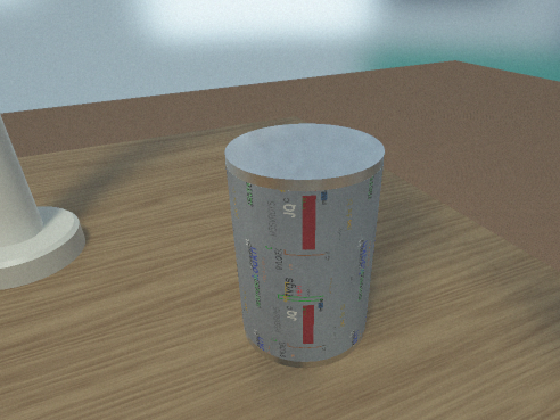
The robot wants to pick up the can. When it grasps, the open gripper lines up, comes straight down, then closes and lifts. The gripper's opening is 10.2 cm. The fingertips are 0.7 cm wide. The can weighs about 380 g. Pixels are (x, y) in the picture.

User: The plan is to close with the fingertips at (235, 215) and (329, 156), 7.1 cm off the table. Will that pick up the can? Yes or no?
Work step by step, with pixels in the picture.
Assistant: Way in: a finger hits the can at (227, 145).
Answer: No
